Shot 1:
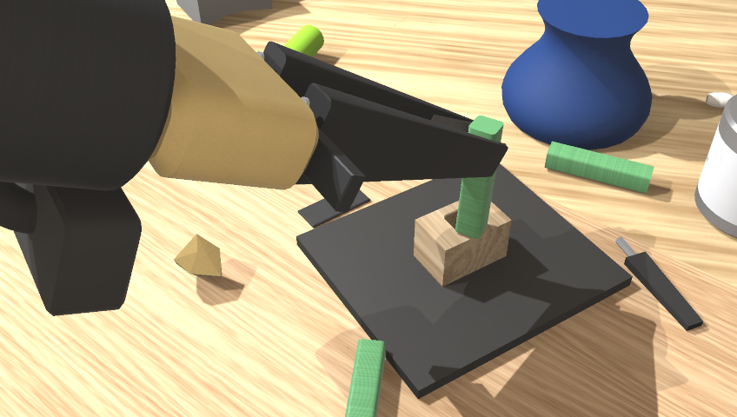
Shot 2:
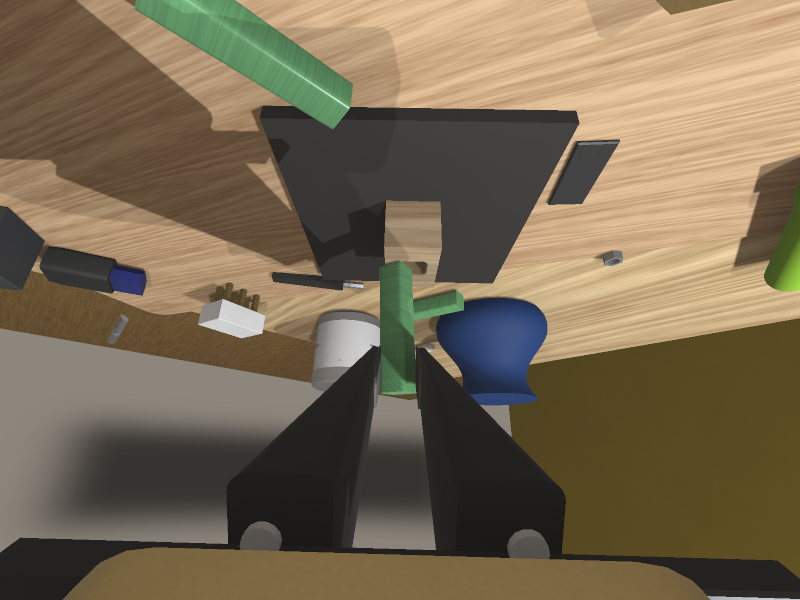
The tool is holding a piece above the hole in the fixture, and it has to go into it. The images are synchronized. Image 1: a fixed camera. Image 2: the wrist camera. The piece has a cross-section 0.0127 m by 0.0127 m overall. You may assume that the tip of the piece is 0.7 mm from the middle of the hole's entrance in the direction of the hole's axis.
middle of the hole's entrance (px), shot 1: (462, 219)
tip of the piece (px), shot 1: (471, 228)
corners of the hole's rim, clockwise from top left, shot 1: (443, 216), (464, 206), (481, 222), (459, 232)
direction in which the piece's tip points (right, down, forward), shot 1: [-0.04, 0.79, 0.61]
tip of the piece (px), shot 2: (395, 269)
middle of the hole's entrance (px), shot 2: (412, 268)
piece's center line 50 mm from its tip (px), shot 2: (398, 372)
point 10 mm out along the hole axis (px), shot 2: (412, 287)
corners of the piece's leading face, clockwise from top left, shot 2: (378, 267), (401, 261), (413, 270), (391, 276)
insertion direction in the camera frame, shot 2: [0.02, -0.92, 0.40]
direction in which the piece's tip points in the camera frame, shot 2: [-0.02, -0.94, 0.33]
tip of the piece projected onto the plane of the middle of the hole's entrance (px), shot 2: (395, 267)
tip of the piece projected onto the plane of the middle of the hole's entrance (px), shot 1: (470, 229)
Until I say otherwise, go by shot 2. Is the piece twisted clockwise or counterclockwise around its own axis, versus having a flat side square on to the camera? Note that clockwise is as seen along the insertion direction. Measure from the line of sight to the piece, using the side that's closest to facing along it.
counterclockwise
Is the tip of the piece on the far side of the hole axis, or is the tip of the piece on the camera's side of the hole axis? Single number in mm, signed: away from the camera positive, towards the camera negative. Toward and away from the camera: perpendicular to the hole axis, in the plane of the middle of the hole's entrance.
-0.7
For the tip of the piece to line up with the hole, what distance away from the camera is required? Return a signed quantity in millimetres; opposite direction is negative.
0.7
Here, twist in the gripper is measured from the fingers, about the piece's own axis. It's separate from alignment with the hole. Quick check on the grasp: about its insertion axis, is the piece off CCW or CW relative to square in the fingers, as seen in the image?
CCW
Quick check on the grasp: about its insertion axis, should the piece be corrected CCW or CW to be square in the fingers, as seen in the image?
CW
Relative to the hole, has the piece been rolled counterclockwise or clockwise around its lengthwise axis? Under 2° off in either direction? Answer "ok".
counterclockwise
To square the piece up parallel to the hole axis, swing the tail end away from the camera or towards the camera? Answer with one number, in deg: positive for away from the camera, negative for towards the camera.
-5
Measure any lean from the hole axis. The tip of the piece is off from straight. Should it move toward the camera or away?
away
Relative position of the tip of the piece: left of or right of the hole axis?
left
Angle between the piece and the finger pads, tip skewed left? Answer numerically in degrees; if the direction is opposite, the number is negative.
3
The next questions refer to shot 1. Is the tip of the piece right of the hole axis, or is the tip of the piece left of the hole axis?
right
